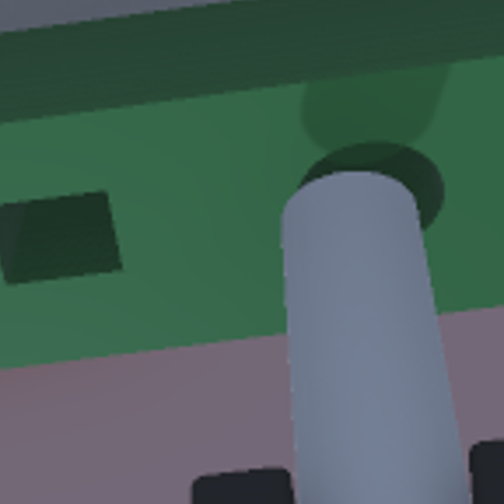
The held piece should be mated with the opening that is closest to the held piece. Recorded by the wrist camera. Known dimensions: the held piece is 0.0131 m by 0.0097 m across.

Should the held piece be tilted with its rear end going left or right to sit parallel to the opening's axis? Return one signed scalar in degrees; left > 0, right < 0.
0

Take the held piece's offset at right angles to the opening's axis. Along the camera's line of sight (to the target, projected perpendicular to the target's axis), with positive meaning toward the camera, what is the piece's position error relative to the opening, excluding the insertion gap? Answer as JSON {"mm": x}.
{"mm": 1.7}

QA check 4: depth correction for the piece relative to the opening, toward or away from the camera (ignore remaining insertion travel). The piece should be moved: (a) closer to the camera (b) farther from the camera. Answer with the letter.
b

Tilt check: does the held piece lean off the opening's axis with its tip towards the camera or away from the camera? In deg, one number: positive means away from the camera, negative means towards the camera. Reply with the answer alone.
-5

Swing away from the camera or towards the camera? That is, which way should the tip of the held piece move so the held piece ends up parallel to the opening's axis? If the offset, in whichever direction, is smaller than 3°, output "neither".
Away
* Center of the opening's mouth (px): [370, 197]
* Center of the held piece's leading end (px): [349, 217]
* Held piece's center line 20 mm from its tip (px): [362, 331]
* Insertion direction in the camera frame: [-0.02, -0.58, 0.81]
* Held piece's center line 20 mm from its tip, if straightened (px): [359, 314]
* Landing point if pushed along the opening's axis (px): [345, 185]
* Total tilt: 5°
